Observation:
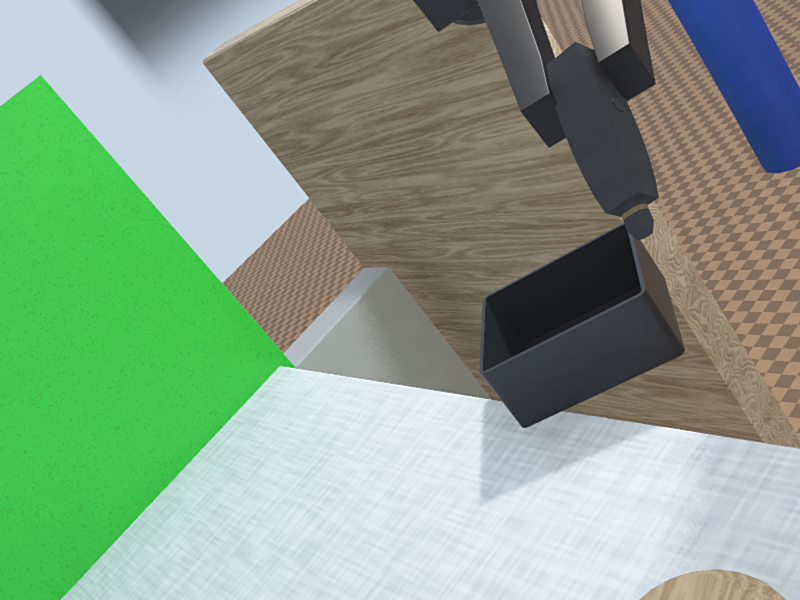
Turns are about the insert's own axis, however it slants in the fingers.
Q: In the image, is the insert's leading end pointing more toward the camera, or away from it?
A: Toward

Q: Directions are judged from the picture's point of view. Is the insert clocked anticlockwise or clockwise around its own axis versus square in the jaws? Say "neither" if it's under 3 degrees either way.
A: Anticlockwise

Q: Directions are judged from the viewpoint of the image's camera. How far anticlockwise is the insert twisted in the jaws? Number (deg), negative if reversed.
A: 15
